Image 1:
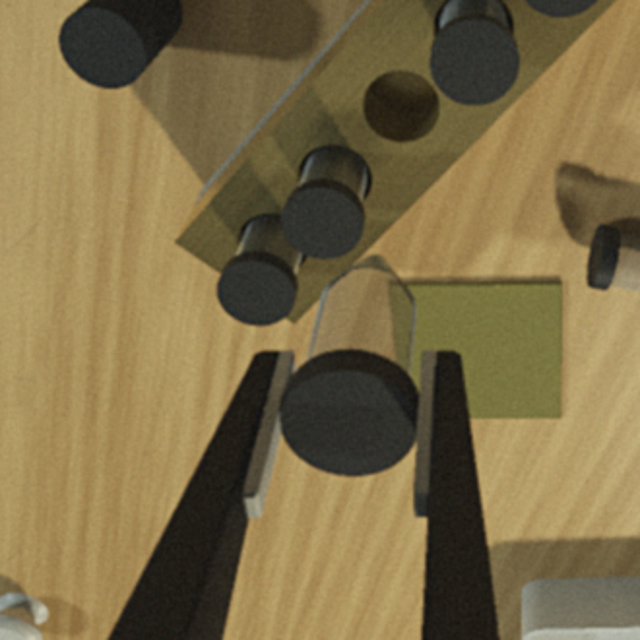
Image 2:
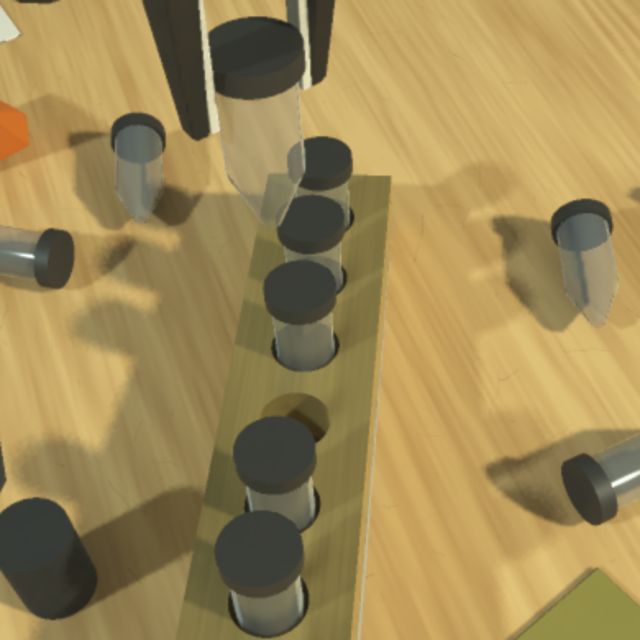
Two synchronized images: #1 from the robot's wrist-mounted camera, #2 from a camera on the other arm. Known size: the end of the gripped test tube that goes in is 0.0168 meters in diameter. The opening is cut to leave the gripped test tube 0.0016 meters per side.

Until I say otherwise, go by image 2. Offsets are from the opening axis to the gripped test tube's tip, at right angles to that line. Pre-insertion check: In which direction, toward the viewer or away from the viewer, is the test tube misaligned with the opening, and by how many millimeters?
Toward the viewer, 1 mm

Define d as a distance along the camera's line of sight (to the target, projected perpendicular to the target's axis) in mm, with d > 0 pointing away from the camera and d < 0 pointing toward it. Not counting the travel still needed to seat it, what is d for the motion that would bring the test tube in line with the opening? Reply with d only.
1
